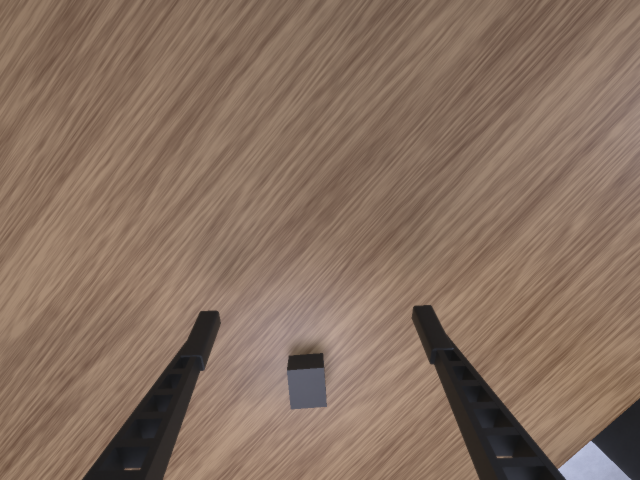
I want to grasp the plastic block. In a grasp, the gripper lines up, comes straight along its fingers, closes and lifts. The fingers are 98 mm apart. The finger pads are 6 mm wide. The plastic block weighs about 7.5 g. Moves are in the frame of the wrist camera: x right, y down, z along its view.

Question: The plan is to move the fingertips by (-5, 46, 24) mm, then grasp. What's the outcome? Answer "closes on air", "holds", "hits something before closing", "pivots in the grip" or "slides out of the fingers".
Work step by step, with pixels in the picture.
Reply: Open fingertips: (223, 387) and (392, 382)
Their height above the table: 12 mm
Way in: clear.
The fingers overlap it by 5 mm from their tips.
Width at the pads: 20 mm
Once gripped, the pads press on it head-on.
Weight: about 7.5 g
Center of mass: (307, 380)
The pads can hold that.
Answer: holds

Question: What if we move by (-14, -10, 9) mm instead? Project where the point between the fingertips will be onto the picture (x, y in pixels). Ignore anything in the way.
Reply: (289, 293)
